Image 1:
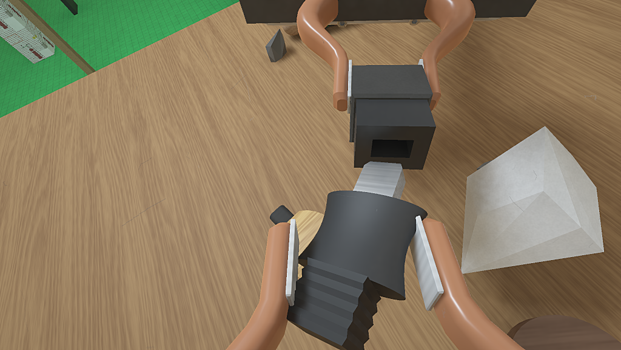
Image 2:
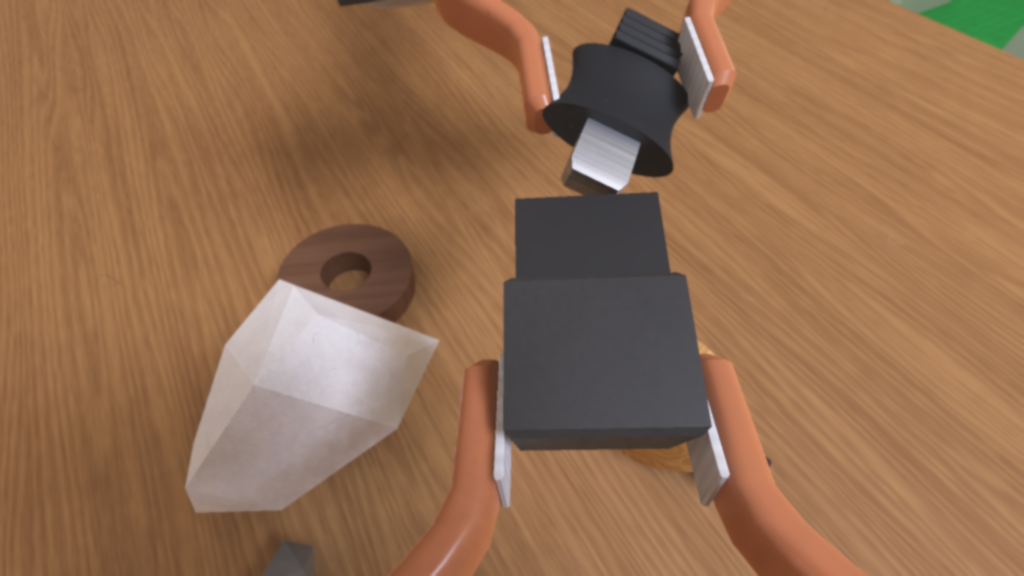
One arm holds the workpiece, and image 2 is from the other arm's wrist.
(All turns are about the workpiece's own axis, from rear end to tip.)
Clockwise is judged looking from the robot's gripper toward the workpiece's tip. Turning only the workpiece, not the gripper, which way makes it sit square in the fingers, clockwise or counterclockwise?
Clockwise

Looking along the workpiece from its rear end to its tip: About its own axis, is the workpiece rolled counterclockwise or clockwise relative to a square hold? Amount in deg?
Counterclockwise, 21°

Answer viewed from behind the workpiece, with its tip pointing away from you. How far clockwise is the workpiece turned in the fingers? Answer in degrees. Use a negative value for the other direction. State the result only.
-21

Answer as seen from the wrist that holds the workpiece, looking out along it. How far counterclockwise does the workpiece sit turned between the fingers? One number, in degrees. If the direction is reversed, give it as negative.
+21
